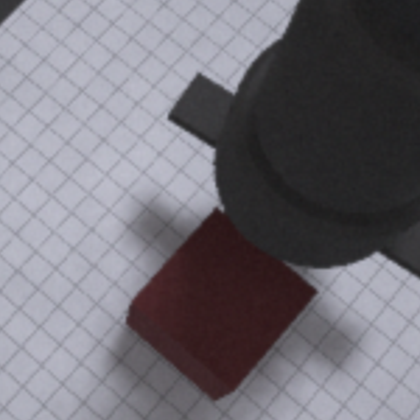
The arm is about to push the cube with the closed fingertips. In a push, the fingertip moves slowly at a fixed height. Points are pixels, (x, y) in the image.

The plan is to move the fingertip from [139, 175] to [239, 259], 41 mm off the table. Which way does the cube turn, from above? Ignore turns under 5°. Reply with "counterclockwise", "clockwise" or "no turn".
clockwise
